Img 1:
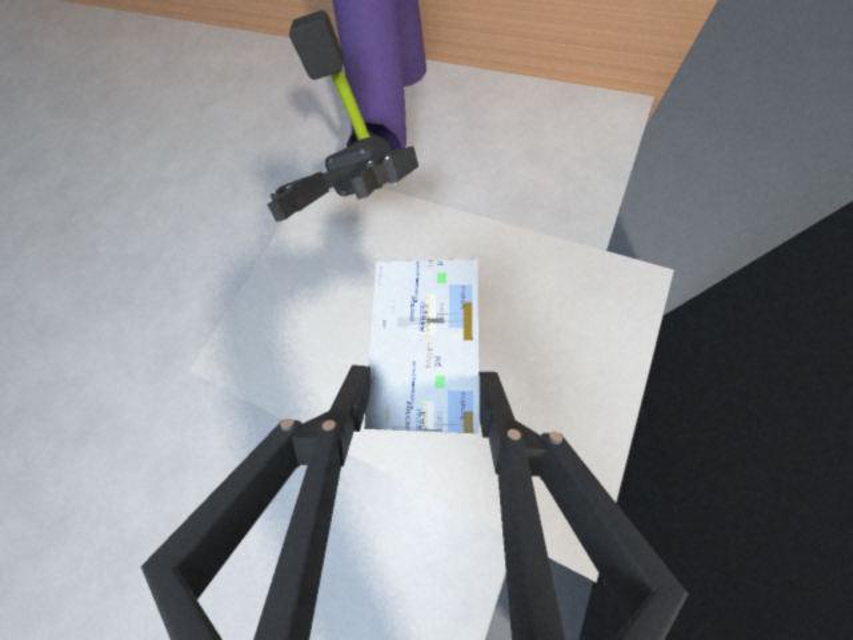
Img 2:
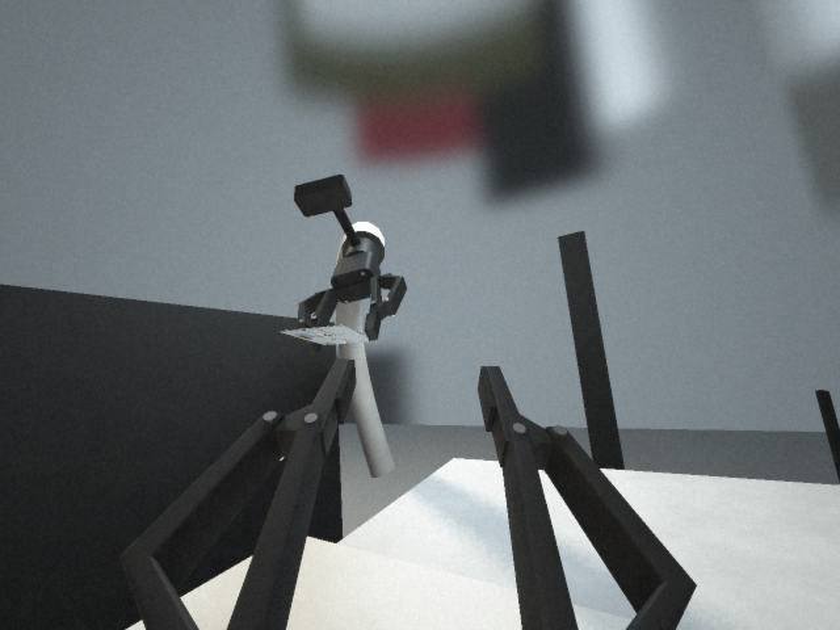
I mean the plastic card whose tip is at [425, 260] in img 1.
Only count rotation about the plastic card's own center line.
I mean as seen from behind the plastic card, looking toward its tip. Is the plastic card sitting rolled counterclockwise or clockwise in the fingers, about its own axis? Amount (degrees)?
counterclockwise, 8°
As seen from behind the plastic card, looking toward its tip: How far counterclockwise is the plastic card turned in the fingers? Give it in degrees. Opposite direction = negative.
8
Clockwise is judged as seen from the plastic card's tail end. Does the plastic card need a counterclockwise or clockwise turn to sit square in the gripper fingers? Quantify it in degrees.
clockwise, 8°
